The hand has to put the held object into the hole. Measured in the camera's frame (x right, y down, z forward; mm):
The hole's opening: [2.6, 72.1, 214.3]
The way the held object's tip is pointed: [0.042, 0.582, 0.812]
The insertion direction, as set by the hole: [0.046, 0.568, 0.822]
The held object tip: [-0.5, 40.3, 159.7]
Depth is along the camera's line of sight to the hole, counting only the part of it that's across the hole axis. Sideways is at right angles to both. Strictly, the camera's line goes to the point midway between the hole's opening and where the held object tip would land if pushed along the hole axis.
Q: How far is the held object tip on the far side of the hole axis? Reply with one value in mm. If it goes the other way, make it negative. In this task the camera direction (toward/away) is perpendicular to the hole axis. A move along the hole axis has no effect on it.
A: -5
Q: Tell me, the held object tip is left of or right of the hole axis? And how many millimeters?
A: left, 1 mm
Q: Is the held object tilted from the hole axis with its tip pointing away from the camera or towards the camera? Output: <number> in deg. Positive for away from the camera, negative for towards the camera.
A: -1
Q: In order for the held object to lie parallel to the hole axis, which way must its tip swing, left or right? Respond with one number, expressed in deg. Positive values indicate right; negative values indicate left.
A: 0
